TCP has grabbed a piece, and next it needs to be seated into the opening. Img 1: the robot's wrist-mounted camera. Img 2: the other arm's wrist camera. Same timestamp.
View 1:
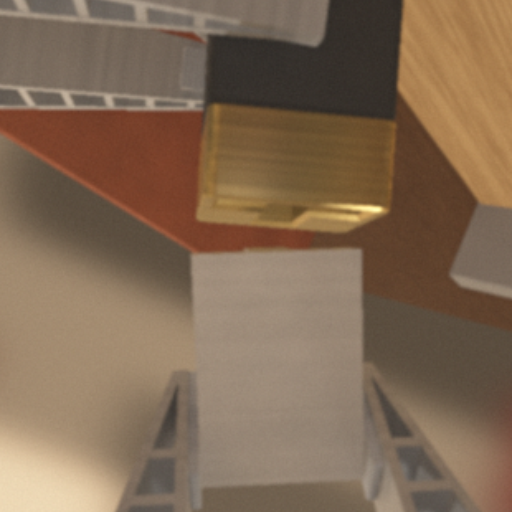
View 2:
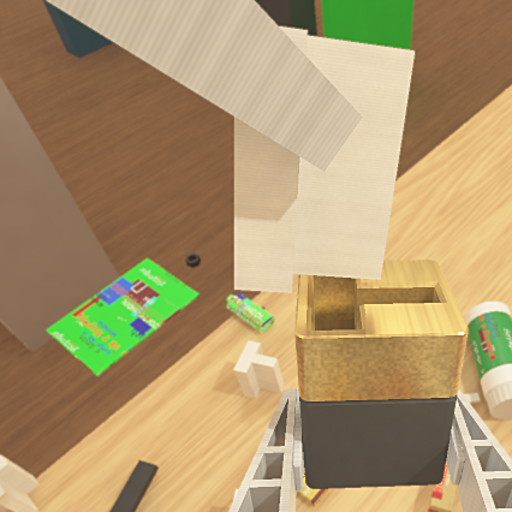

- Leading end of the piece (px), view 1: (269, 249)
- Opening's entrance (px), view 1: (283, 216)
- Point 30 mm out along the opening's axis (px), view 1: (274, 359)
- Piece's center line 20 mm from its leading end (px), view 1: (272, 353)
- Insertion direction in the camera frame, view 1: [0.06, -1.00, -0.02]
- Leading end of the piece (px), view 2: (310, 268)
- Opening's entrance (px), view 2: (375, 292)
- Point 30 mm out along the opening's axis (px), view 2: (380, 155)
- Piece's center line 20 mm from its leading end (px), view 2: (318, 168)
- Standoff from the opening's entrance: 8 mm
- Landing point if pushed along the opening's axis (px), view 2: (312, 303)
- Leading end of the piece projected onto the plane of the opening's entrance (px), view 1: (272, 204)
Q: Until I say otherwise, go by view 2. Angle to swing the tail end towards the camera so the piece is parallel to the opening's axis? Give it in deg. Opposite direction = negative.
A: +7
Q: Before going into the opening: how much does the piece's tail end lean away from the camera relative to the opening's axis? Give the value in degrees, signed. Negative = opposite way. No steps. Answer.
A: +7
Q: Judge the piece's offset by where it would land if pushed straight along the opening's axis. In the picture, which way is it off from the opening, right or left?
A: left
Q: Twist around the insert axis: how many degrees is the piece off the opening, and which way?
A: 3°, counterclockwise
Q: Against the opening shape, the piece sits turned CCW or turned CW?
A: CCW
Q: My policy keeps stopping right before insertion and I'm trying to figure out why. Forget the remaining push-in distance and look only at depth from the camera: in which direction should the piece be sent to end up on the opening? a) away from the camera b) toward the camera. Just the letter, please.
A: a
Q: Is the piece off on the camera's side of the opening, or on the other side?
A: the camera's side
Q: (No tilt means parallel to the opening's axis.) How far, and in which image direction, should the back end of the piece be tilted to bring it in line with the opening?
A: 6° to the left
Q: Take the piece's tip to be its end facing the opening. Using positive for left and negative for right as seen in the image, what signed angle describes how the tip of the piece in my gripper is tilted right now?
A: 6°
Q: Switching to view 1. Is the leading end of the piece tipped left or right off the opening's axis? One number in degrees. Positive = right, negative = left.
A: -5
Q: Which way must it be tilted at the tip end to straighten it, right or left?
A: right
